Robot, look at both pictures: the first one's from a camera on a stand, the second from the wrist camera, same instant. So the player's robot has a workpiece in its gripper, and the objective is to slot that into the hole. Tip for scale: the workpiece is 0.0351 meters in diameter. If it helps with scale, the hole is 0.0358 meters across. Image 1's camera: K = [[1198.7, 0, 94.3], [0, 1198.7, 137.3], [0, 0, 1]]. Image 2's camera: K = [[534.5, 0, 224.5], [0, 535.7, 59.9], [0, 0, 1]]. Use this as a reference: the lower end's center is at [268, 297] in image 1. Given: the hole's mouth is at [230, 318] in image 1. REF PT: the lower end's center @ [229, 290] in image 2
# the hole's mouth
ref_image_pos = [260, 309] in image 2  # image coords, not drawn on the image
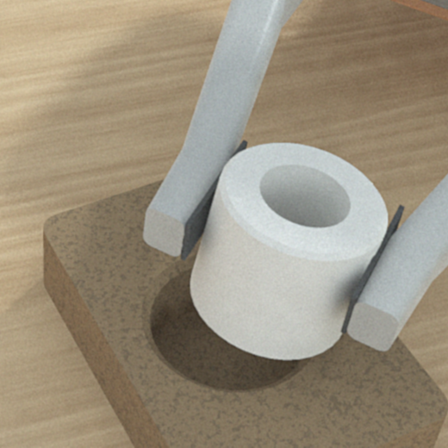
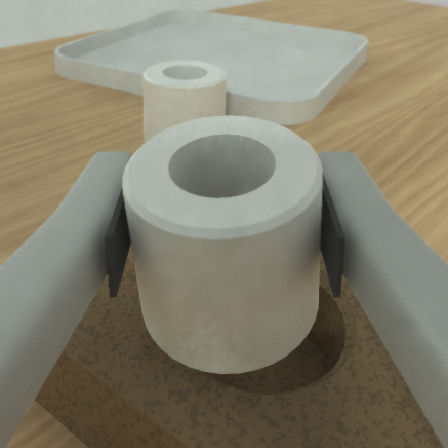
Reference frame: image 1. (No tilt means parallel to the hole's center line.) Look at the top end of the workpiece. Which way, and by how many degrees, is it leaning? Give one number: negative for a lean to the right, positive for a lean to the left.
-6.5°

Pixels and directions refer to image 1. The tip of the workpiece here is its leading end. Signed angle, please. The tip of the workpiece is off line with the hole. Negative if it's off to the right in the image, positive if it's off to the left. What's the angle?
6.5°

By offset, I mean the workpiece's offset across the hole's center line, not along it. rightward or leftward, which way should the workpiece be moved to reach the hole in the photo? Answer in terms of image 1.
leftward

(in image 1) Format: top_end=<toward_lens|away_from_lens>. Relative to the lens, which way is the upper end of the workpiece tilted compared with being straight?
top_end=away_from_lens

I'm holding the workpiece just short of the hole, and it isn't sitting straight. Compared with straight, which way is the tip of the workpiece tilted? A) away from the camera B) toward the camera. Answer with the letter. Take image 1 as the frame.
B

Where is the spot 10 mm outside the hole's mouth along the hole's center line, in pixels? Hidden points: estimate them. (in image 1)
[234, 289]

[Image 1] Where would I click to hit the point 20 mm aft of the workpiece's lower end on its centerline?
[291, 232]

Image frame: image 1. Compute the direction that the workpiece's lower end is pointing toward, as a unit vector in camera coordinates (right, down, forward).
[-0.15, 0.76, 0.63]

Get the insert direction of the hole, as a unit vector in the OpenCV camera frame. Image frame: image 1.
[-0.02, 0.73, 0.68]

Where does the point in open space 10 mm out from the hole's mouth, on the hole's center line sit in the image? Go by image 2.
[263, 270]

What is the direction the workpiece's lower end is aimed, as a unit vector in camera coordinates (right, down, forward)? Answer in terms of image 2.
[0.05, 0.91, 0.41]

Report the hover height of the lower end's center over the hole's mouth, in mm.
8

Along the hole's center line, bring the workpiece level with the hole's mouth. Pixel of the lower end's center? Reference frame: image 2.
[228, 322]

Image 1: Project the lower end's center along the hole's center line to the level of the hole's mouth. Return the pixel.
[264, 319]

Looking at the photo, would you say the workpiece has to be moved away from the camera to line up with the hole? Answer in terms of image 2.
Yes

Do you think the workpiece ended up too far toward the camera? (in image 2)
Yes
